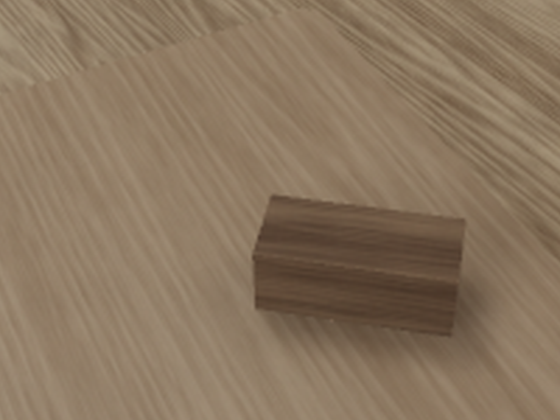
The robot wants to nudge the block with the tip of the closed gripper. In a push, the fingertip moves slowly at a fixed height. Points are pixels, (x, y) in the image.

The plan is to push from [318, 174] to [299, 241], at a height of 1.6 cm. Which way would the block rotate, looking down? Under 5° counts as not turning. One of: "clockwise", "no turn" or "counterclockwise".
counterclockwise
